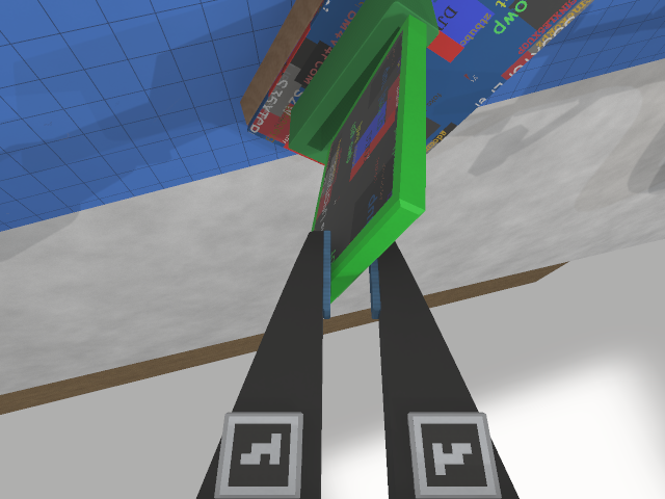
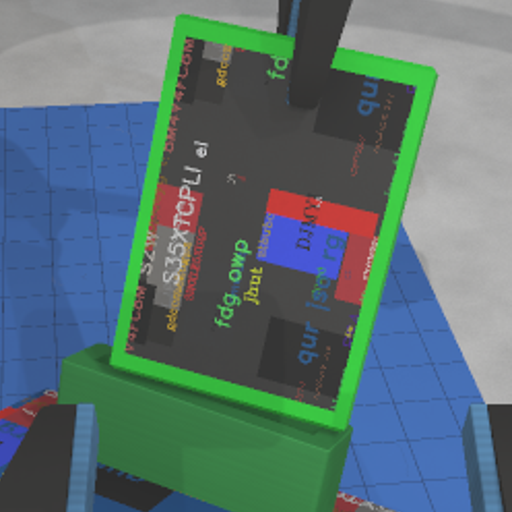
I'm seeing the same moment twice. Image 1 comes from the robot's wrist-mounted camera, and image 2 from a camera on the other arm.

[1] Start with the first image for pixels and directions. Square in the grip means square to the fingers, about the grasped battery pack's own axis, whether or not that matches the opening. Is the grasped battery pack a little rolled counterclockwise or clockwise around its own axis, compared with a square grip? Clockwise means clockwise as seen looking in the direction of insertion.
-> Clockwise
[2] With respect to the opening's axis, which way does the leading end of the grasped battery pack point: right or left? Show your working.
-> Leading end at (371, 90)
50 mm back along its center line: (360, 176)
If it were straight, that would be at (379, 183)
The difference has a component of 18.6 px left
At about 3.0 px/mm, that's 18.6 / 3.0 = 6.2 mm
Its back end leans asin(6.2 / 50) = 7° that way, so its leading end points right
So: Right
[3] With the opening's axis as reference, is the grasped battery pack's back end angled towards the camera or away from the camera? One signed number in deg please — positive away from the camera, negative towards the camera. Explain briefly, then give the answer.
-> If it were straight, the grasped battery pack would be seen about 37° from end-on
It's seen about 33° from end-on
Its back end leans 37 - 33 = 4° towards the camera, so its leading end points away from the camera
So: -4
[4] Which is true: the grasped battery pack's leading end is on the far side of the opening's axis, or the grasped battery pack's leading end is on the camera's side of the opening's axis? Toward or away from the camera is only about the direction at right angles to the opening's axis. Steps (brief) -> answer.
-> The first image: leading end at (371, 90), opening at (354, 97)
The second image: leading end at (227, 397), opening at (206, 392)
Let g be the gap along the axis, d the offset away from the first image's camera, and s the offset to the right in the first image
s ≈ 7.0 mm
In the first image it looks -2.1 mm out along the axis: 0.6 g + 0.8 d - 0.02 s = -2.1
In the second image it looks -0.4 mm out along the axis: 0.93 g - 0.11 d - 0.35 s = -0.4
Solving: g = 1.8 mm, d = -3.8 mm
So: Camera's side
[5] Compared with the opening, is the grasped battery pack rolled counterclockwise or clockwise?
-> Counterclockwise
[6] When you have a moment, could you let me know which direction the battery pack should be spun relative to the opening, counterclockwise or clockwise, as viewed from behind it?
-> Clockwise
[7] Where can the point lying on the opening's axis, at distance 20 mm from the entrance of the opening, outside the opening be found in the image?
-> (356, 130)
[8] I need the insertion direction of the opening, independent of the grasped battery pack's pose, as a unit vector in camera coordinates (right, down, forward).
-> [0.00, -0.83, 0.56]
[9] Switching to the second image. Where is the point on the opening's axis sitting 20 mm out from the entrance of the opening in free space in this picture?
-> (218, 322)
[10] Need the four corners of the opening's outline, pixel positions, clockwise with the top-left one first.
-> (93, 360), (107, 353), (323, 426), (313, 435)
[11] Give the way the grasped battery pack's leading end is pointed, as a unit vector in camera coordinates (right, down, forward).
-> [-0.22, 0.94, 0.28]
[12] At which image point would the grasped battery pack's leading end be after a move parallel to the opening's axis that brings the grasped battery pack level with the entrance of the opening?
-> (226, 404)
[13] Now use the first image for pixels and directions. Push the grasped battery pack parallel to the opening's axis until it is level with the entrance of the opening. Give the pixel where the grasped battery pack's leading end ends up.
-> (371, 87)
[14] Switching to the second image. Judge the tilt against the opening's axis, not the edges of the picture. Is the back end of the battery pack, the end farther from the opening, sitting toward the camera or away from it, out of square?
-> Away from it
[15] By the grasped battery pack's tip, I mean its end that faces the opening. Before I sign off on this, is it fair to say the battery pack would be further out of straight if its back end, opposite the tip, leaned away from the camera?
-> Yes
